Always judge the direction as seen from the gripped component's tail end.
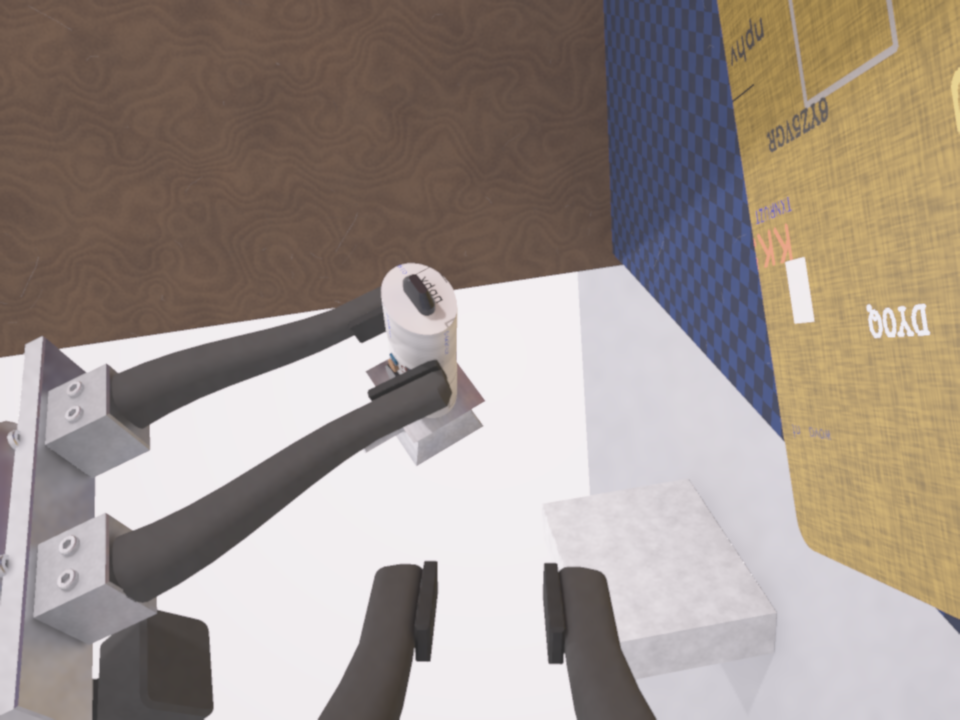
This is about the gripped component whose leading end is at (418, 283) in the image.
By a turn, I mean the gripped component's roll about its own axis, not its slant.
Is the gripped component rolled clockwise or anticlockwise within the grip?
Clockwise
